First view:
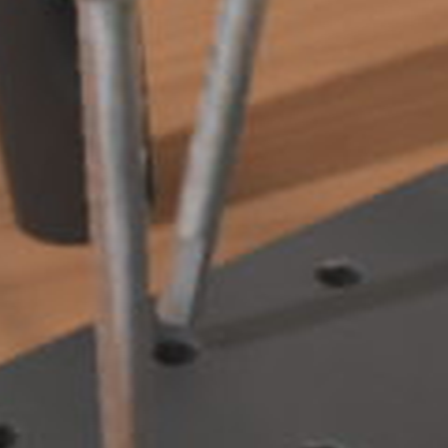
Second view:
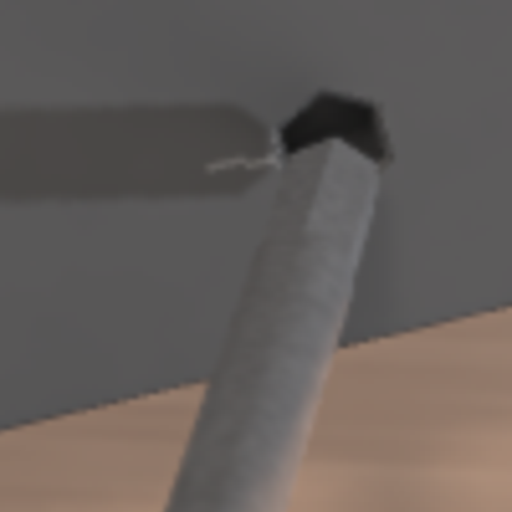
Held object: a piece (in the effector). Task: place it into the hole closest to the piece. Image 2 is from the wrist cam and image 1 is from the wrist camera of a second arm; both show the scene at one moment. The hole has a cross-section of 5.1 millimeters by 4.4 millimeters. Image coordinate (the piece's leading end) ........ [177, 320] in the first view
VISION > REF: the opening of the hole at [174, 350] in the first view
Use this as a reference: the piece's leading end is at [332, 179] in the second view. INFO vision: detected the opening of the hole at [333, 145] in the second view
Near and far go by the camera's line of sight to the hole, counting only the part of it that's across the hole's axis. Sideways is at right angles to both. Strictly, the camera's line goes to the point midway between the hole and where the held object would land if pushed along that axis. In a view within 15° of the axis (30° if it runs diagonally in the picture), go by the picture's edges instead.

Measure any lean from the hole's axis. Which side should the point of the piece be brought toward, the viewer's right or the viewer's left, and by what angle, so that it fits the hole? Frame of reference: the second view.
The viewer's left, 16°
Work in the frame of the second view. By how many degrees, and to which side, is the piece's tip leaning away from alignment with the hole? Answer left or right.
16 degrees, right
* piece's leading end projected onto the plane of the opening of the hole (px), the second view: [322, 153]
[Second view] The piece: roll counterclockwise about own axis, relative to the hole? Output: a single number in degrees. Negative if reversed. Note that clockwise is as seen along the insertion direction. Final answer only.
-16
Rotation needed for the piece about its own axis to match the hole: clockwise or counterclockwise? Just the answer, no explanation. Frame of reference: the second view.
counterclockwise
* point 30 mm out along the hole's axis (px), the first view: [167, 92]
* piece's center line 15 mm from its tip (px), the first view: [205, 185]
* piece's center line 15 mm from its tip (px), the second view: [284, 327]
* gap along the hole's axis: 3.4 mm
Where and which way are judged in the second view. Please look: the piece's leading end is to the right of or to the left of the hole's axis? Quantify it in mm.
left, 0.6 mm
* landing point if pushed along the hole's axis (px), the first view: [177, 347]
